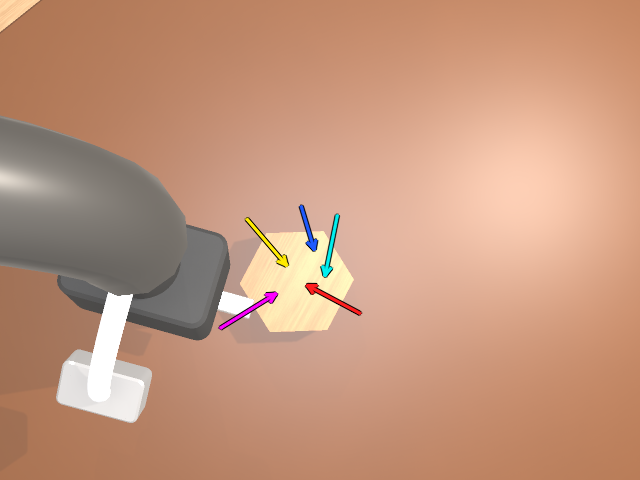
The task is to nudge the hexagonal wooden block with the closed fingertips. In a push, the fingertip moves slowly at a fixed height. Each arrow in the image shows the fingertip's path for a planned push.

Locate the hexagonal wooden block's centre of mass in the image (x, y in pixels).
(297, 280)
